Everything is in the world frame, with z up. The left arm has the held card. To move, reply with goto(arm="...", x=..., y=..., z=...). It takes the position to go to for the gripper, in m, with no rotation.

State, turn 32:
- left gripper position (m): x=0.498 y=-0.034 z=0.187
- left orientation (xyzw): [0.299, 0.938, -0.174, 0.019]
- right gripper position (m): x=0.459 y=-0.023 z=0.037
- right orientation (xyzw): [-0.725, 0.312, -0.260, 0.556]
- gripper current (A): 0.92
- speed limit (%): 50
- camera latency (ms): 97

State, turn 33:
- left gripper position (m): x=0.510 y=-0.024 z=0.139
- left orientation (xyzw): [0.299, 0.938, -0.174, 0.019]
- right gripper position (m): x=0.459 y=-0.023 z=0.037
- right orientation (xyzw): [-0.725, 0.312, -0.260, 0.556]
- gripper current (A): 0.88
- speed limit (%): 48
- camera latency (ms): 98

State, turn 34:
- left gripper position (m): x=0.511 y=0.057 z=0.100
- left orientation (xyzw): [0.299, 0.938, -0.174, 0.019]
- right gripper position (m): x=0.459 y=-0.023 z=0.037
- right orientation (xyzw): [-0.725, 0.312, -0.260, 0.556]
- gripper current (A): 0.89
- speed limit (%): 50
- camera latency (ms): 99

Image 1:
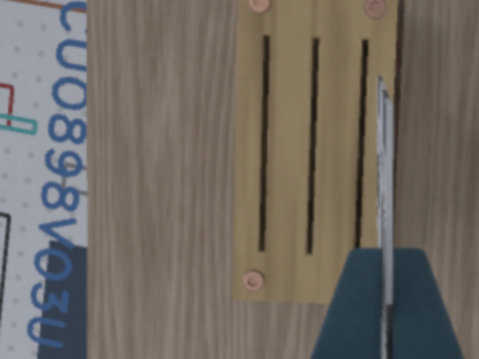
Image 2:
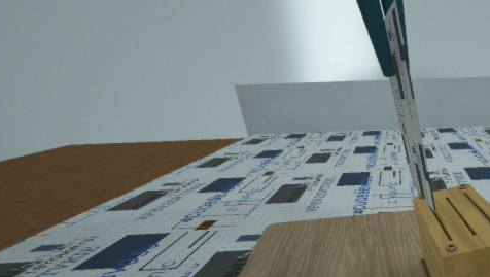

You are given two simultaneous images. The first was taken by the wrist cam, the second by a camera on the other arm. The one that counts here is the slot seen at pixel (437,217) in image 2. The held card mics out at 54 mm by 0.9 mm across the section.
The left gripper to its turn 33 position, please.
goto(arm="left", x=0.510, y=-0.024, z=0.139)

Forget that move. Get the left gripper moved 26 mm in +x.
goto(arm="left", x=0.537, y=0.057, z=0.100)
